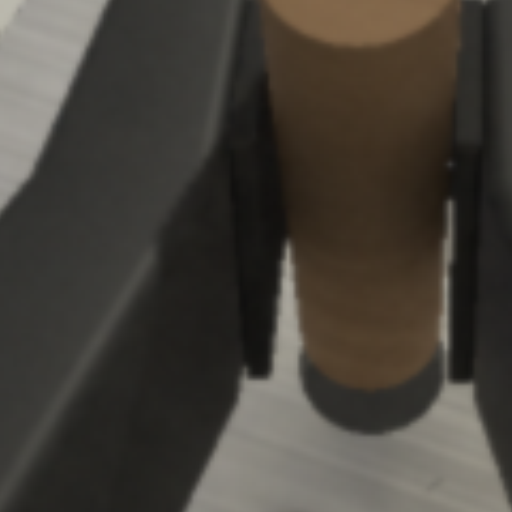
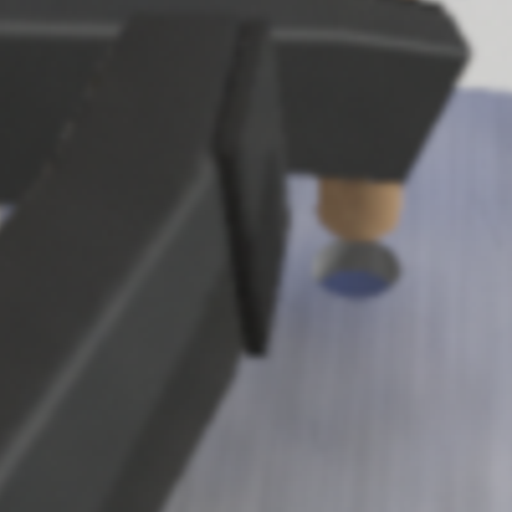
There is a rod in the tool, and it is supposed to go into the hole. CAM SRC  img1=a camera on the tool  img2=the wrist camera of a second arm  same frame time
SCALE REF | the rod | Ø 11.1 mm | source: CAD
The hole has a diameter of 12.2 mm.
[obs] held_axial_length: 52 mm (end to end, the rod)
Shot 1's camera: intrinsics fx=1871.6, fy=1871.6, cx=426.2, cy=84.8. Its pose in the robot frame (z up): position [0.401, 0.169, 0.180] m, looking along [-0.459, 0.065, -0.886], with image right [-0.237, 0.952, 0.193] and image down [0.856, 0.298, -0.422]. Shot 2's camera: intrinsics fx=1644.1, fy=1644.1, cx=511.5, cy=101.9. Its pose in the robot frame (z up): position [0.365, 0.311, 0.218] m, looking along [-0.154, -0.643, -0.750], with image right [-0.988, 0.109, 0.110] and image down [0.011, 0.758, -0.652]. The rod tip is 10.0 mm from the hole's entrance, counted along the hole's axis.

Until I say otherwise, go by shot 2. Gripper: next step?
It's lined up and straight, so push it straight in.
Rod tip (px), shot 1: (370, 321)
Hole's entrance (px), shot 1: (372, 363)
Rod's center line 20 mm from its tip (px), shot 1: (366, 210)
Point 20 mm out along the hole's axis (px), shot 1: (368, 264)
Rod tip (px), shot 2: (358, 212)
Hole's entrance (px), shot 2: (356, 267)
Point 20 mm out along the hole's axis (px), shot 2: (364, 154)
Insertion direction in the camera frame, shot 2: [-0.11, 0.79, 0.61]
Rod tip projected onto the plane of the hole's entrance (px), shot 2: (354, 267)
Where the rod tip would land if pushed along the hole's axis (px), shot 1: (372, 368)
